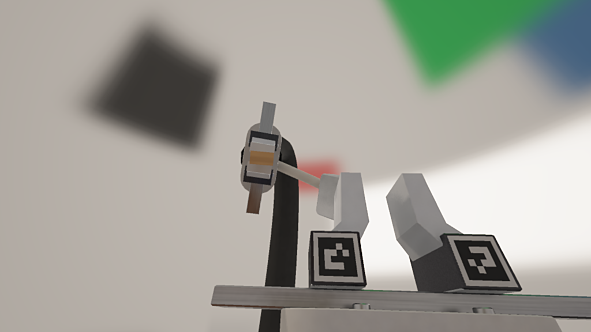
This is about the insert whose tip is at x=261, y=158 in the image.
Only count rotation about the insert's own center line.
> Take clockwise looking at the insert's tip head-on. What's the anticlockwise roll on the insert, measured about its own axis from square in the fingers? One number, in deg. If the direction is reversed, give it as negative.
4
